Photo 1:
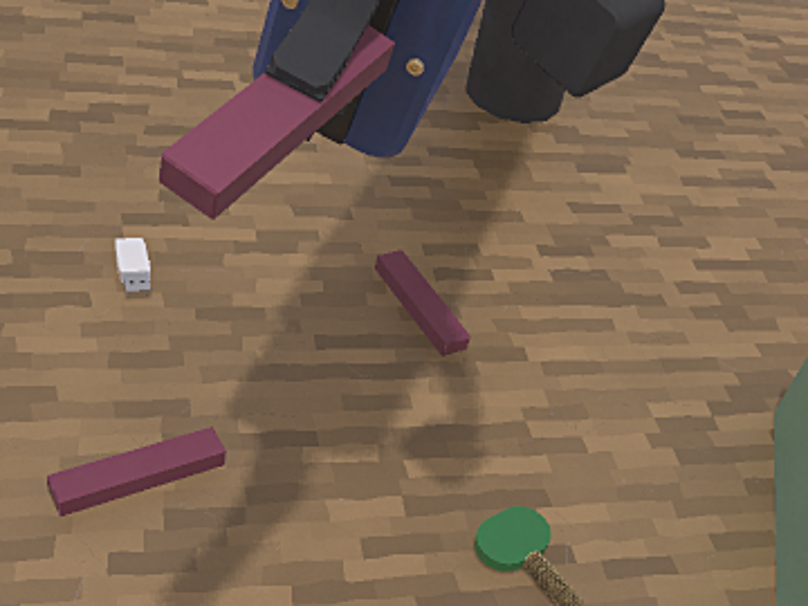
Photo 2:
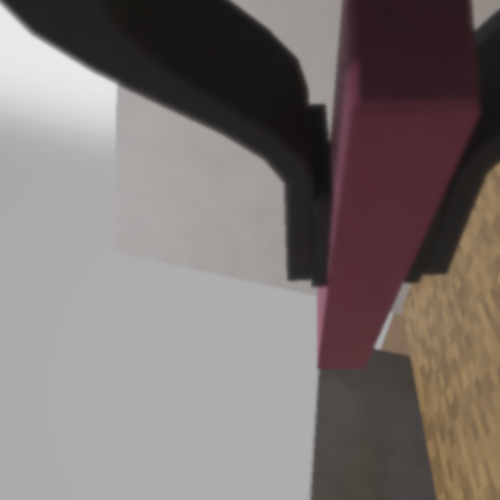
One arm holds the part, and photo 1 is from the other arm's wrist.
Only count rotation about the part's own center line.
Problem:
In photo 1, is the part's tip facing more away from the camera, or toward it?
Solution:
toward

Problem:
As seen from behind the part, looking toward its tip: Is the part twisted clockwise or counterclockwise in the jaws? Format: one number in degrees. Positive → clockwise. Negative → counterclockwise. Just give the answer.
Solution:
2

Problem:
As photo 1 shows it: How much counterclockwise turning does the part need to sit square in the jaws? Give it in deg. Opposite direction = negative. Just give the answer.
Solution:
-2
